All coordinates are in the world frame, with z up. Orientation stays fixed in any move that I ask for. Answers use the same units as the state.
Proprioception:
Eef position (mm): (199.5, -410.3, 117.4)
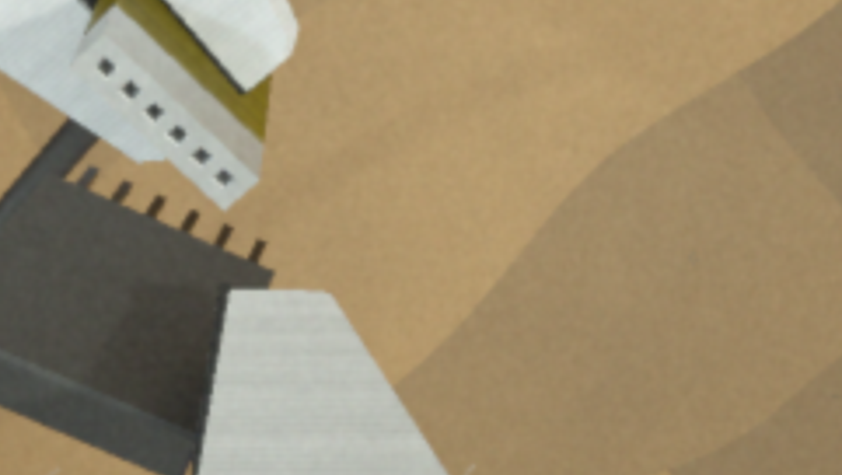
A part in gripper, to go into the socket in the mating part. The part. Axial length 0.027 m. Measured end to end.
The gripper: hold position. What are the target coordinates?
(199.5, -410.3, 117.4)
